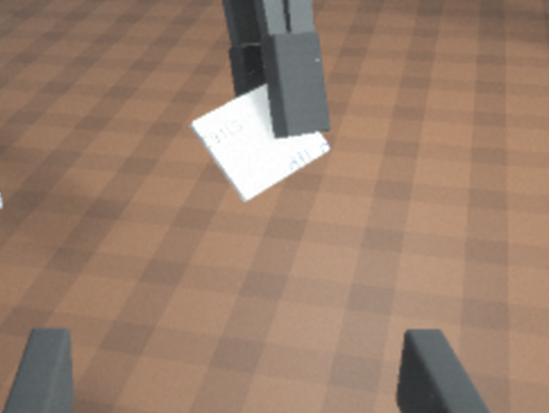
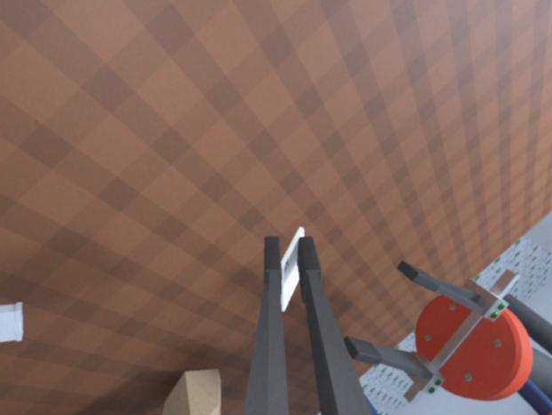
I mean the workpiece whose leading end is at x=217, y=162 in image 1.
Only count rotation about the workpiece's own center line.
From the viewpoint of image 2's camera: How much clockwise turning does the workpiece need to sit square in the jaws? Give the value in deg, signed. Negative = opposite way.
-24
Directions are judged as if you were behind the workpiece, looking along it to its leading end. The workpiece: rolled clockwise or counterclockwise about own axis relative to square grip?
clockwise
